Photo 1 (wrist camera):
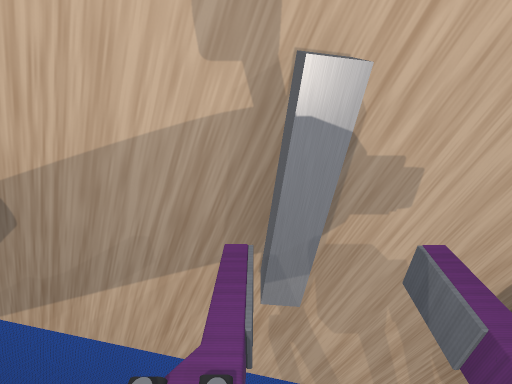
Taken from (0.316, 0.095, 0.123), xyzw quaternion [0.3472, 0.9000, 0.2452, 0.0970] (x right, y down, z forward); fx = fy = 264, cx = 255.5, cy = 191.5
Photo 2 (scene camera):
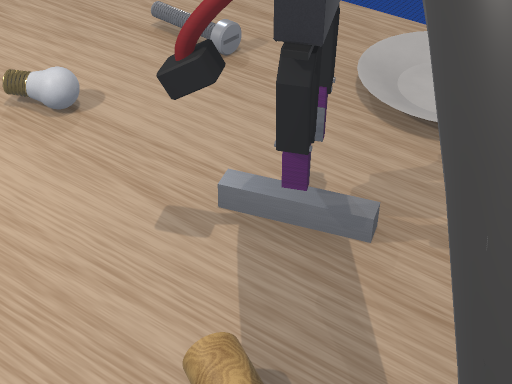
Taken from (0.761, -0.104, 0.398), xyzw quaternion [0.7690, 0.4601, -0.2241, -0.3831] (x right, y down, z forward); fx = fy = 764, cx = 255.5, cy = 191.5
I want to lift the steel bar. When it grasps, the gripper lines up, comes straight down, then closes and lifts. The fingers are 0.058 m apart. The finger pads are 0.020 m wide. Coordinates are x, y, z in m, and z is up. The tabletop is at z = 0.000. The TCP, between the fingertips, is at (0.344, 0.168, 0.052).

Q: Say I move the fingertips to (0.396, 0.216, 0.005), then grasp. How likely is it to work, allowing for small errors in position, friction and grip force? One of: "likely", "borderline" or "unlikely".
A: borderline

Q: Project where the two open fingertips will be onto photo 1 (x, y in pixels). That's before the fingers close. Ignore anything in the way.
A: (245, 287) and (332, 287)

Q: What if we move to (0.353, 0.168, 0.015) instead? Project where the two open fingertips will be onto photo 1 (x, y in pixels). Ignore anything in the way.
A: (241, 218) and (356, 218)

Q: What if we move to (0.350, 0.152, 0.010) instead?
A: (224, 188) and (342, 189)

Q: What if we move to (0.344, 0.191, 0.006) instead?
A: (282, 224) and (386, 224)

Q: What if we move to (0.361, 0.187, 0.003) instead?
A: (255, 232) and (354, 232)

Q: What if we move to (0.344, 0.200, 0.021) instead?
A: (295, 252) and (407, 252)

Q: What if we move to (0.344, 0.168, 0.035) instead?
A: (254, 234) and (388, 234)

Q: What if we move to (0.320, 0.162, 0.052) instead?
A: (295, 218) and (470, 219)

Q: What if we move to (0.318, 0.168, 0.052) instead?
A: (311, 226) and (482, 226)
